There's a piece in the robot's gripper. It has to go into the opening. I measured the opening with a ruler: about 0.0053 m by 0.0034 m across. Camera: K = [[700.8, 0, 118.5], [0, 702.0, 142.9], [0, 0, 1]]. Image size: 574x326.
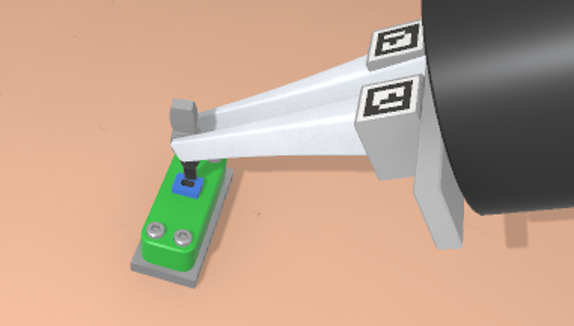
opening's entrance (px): [187, 183]
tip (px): [190, 176]
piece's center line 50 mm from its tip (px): [183, 113]
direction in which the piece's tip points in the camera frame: [0.14, 0.45, 0.88]
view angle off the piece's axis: 24°

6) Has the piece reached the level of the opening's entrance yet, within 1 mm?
yes
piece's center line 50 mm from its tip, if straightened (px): [196, 77]
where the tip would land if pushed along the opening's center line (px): [190, 177]

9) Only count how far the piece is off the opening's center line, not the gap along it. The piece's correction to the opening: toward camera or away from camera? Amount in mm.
Toward camera, 3.0 mm.

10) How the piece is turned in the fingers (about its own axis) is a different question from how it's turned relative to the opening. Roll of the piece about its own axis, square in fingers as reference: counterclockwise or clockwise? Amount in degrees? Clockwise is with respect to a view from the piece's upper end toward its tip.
Unclear from this view: probably between 21° clockwise and 18° counterclockwise. A closer look or another angle would help.

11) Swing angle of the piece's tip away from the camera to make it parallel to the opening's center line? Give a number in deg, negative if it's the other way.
-18

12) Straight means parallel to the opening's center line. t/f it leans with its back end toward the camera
true

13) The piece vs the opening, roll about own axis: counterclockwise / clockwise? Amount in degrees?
Hard to tell from this view: somewhere between 6° clockwise and 34° counterclockwise. A closer look or another angle would help.

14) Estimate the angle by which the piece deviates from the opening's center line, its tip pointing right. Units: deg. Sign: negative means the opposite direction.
4

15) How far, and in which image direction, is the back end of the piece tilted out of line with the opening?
4° to the left
